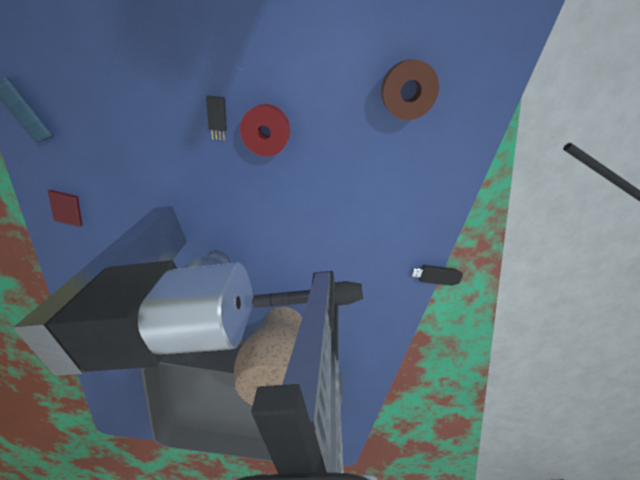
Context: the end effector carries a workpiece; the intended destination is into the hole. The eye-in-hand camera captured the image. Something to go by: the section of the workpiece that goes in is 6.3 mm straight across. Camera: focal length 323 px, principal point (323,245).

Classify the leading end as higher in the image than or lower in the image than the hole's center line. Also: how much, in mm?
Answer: 0.1 mm lower
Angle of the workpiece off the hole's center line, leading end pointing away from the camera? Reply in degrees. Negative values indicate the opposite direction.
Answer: 0
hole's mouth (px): (238,302)
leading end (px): (253,301)
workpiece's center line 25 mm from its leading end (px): (303,296)
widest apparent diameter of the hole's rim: 14 px
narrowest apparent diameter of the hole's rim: 5 px
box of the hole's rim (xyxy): [235, 295, 240, 309]
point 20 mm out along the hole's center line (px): (278,299)
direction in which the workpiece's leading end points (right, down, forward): [-0.99, 0.11, 0.11]
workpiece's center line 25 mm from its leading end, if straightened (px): (303,297)
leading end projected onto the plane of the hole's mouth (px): (238,302)
